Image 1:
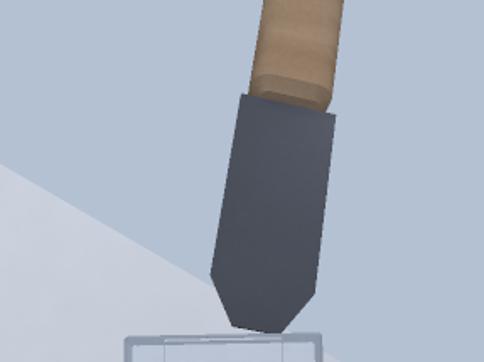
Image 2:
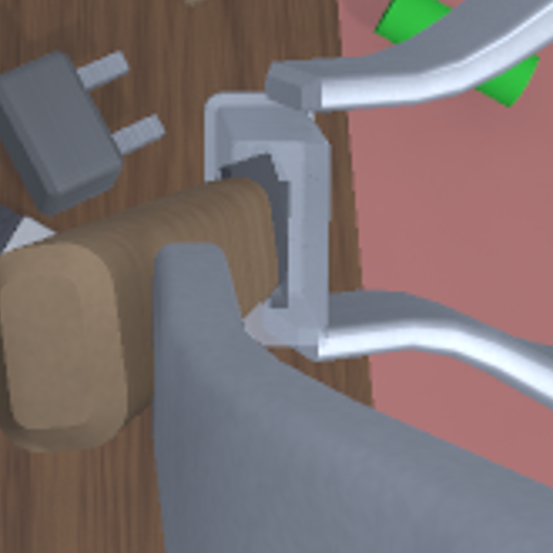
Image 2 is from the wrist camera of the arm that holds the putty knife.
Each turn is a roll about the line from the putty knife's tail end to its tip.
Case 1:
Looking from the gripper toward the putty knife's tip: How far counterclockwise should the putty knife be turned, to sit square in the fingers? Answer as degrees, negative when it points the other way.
-7
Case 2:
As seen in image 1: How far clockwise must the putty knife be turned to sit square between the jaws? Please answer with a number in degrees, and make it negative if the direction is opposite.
-7
